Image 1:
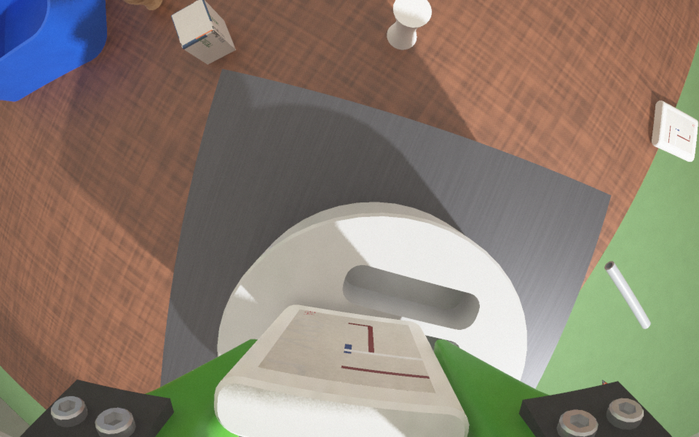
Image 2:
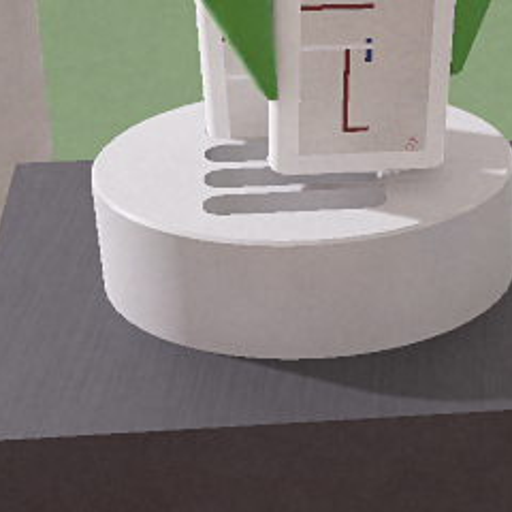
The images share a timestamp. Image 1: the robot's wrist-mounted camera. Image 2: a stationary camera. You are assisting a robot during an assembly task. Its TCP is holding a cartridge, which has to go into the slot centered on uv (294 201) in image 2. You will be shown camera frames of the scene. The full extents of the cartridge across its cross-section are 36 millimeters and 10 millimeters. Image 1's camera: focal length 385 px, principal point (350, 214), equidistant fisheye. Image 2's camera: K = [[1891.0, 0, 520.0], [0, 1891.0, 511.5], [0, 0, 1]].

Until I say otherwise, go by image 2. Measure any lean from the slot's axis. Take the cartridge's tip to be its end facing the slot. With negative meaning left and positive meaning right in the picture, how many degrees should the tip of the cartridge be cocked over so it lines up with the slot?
4.5°
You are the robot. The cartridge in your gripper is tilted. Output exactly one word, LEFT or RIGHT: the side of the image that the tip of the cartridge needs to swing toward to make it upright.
RIGHT
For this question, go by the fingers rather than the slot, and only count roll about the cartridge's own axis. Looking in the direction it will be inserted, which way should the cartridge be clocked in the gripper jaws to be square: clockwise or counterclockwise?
Counterclockwise
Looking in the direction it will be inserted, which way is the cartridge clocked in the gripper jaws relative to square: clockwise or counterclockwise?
Clockwise
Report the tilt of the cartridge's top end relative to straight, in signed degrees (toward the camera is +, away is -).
+7.7°
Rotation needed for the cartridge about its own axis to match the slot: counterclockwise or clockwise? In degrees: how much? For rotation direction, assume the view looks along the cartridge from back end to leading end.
8.3° clockwise
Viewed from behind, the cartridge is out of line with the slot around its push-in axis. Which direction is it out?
Counterclockwise
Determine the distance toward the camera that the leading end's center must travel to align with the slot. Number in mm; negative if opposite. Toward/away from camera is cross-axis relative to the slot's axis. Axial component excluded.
11.8
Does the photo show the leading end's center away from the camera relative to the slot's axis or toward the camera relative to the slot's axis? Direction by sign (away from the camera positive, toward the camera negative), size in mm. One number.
11.8
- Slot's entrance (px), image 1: (413, 299)
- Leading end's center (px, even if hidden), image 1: (351, 331)
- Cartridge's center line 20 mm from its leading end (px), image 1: (348, 359)
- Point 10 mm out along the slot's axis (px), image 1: (420, 314)
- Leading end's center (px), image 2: (356, 162)
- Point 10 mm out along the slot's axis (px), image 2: (291, 154)
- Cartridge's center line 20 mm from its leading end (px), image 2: (360, 73)
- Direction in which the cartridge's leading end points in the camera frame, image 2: [-0.09, 0.78, 0.62]
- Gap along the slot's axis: 3.1 mm
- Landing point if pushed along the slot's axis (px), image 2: (356, 176)
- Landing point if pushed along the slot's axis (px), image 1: (351, 326)
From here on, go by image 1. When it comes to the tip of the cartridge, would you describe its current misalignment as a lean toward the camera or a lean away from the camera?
Away
